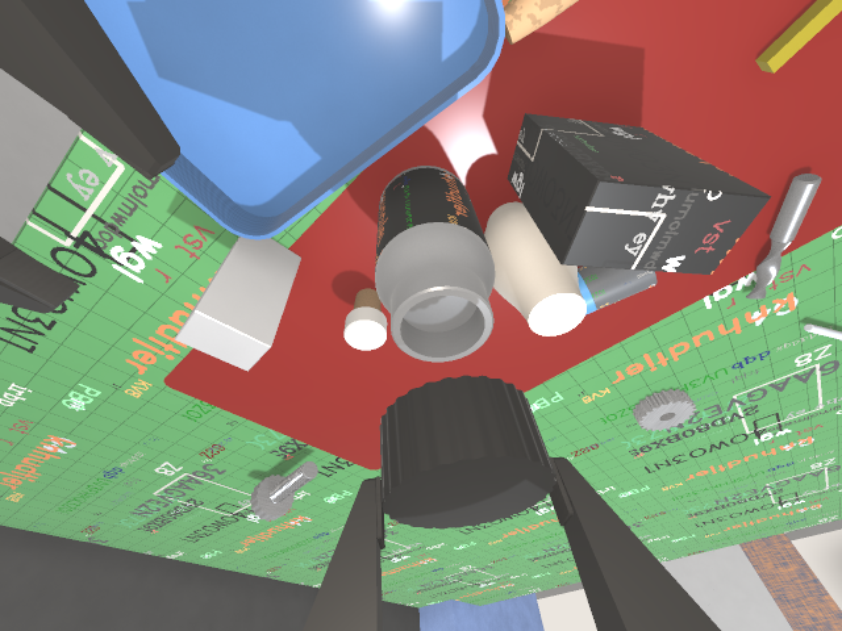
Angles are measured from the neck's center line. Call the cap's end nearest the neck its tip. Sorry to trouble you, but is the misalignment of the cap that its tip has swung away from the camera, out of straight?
No
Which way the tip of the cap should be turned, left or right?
It should be turned to the right.
